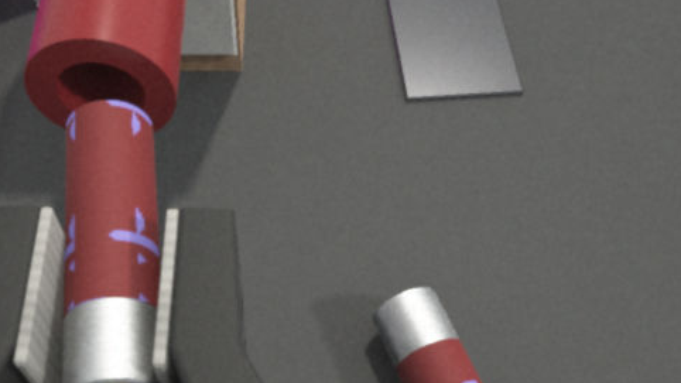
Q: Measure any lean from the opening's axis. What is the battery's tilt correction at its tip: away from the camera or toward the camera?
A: The tip needs 5° toward the camera.

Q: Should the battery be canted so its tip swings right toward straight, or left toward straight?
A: Right

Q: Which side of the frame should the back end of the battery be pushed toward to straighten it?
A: Left

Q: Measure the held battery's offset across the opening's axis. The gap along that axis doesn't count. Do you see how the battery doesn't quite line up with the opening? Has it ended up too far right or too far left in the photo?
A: It's ended up too far right.

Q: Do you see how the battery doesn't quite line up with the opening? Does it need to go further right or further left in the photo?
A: It needs to go further left.

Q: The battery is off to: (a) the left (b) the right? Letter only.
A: b

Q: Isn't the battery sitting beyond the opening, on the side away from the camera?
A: No

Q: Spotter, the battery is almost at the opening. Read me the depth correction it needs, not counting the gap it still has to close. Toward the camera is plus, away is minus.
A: -5.0 mm

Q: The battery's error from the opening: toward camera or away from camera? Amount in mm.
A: Toward camera, 5.0 mm.
